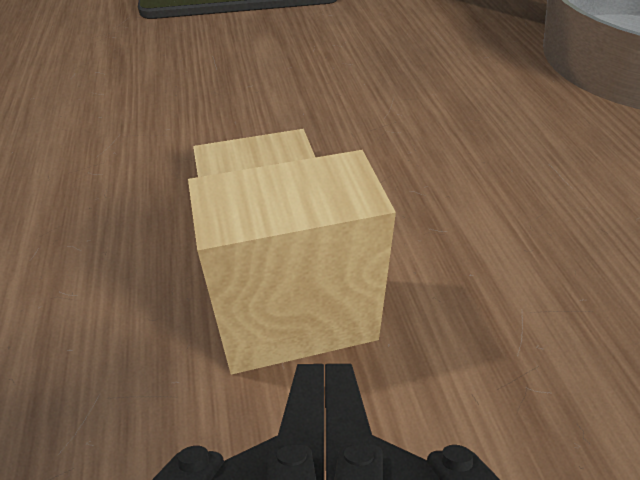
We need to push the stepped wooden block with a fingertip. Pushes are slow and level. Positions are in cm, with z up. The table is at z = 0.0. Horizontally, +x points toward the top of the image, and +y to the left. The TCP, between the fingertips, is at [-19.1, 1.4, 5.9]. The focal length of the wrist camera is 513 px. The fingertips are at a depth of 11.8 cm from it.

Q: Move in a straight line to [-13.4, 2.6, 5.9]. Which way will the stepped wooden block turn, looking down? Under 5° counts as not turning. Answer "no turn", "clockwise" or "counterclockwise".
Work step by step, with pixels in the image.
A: The push goes from [324, 387] to [283, 216].
In the image, it goes mostly up.
The center of mass is at [280, 238]. Projected to the push's height, it's at [274, 166].
The push's line passes through the center of mass.
Pushing up, through the center of mass, slides it with almost no turn.
Answer: no turn

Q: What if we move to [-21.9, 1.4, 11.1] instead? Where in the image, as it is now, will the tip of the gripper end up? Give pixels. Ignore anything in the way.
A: [324, 387]

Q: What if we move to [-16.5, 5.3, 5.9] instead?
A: [178, 297]

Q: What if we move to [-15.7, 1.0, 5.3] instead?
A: [336, 286]

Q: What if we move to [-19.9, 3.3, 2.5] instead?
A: [252, 476]
